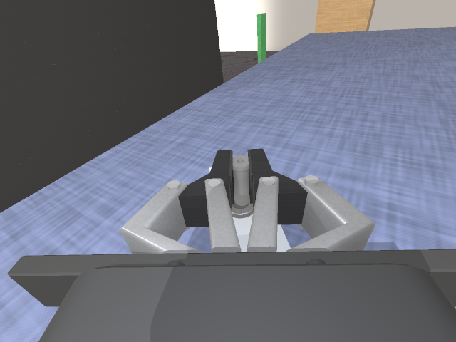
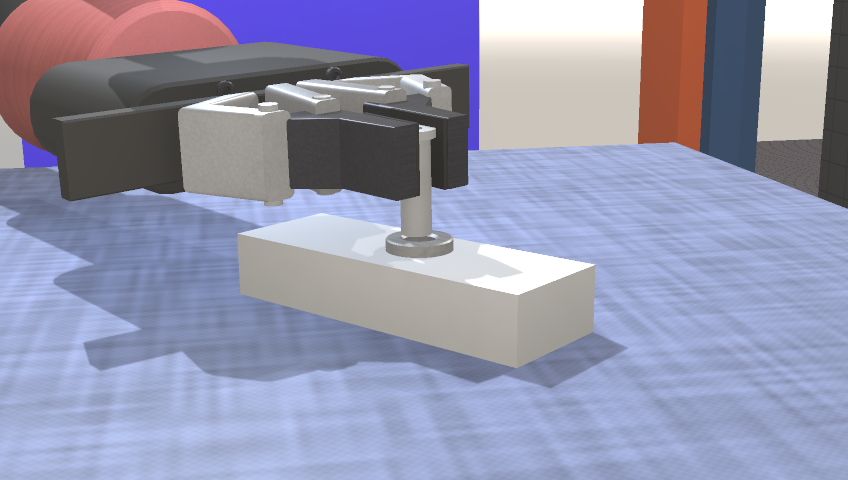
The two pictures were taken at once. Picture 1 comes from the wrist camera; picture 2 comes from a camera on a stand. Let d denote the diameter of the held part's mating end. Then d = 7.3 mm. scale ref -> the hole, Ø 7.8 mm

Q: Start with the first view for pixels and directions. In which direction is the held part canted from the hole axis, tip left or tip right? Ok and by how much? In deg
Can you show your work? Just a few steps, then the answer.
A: Tip at [242, 200]
20 mm back along its center line: [240, 169]
If it were straight, that would be at [239, 170]
The difference has a component of 1.6 px right
At about 2.14 px/mm, that's 1.6 / 2.14 = 0.7 mm
Its tail end leans asin(0.7 / 20) = 2° that way, so its tip points left
Answer: Left, 2°
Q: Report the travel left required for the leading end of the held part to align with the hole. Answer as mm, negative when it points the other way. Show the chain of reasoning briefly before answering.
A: Tip at [242, 200], hole at [240, 202]
Gap along the axis ≈ 1.2 mm
Pushed straight in, it lands at [242, 202]
Its miss has a component of 1.7 px right
Scale that way ≈ 1.91 px/mm
Offset = 1.7 / 1.91 = 0.9 mm
Answer: 0.9
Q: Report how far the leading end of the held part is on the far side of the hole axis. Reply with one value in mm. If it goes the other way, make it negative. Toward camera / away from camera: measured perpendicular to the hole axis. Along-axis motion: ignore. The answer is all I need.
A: 0.0
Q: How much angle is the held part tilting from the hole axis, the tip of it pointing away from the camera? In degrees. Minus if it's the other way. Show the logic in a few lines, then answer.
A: If it were straight, the held part would be seen about 45° from end-on
It's seen about 46° from end-on
Its tail end leans 46 - 45 = 1° farther from the camera, so its tip points closer to the camera
Answer: -1
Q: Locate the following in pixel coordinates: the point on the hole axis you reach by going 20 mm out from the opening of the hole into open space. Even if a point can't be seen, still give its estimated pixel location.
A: [237, 172]
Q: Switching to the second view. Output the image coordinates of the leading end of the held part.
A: [416, 232]
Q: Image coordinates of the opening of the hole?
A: [419, 237]
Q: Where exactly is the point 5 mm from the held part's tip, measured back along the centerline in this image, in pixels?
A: [416, 212]
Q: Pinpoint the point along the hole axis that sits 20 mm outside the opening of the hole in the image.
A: [418, 153]
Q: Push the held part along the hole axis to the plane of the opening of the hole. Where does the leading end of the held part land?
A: [416, 237]
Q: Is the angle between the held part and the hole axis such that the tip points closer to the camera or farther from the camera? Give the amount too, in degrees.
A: Farther, 3°
